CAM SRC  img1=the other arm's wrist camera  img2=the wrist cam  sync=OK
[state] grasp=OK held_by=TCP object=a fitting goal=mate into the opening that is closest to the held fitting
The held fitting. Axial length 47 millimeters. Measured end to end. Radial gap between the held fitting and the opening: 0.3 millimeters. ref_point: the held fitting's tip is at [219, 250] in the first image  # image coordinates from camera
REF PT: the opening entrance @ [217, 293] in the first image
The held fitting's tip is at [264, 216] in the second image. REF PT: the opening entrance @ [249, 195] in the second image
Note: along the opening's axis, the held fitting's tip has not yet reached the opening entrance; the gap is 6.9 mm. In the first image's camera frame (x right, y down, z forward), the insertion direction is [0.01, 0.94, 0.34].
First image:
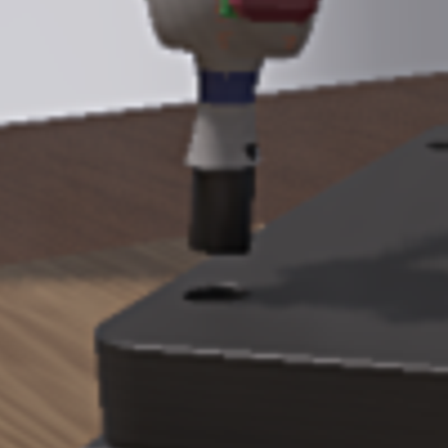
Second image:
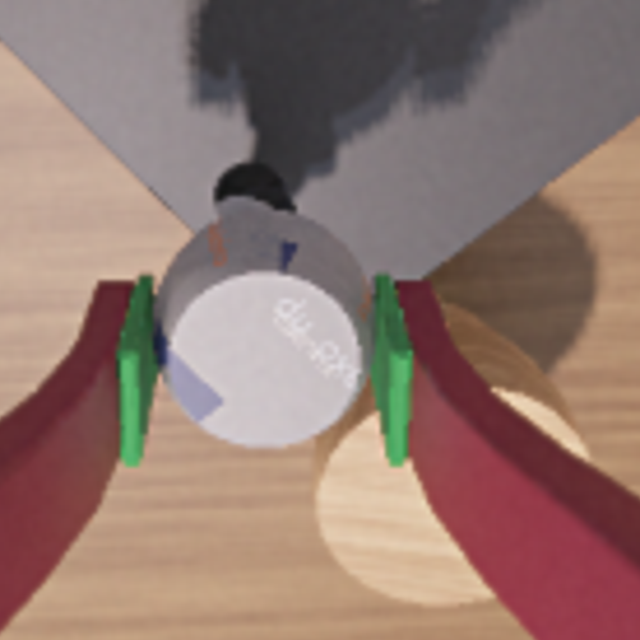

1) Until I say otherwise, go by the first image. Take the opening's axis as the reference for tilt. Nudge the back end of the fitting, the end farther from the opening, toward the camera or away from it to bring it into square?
Toward the camera
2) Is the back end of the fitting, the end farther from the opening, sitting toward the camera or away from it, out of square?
Away from it
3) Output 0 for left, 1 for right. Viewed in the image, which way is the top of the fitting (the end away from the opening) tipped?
1
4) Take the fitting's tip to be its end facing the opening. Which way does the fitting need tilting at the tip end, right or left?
Right
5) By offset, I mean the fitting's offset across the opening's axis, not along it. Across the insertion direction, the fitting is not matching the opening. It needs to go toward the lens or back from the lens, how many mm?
Back from the lens, 1.8 mm.
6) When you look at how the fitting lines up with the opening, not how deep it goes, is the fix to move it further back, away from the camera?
Yes
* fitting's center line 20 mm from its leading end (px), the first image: [226, 110]
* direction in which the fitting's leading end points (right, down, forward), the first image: [-0.09, 0.96, 0.27]
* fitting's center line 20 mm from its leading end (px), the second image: [264, 268]
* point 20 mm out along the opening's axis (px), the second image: [249, 260]
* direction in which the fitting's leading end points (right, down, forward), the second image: [0.00, -0.41, 0.91]
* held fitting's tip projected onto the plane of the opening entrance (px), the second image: [263, 195]
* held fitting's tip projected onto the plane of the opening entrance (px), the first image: [222, 296]
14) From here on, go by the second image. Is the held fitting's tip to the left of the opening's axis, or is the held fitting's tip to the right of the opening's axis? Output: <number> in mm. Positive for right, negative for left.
2.0
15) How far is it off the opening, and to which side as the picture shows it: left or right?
2.0 mm to the right
